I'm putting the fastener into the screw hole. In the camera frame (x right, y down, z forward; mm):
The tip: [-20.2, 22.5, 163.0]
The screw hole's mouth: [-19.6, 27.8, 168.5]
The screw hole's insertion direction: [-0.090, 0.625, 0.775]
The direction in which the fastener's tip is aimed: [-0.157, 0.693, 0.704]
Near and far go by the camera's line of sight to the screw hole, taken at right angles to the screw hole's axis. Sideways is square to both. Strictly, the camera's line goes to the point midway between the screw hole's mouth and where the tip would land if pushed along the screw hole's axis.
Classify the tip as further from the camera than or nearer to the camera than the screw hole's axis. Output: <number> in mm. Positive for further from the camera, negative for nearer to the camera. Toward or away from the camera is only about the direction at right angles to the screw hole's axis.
0.7
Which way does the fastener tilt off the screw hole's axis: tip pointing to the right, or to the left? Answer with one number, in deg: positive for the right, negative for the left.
-4
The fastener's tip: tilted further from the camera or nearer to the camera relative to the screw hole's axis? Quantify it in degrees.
5 degrees nearer
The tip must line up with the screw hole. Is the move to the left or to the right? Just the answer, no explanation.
Right
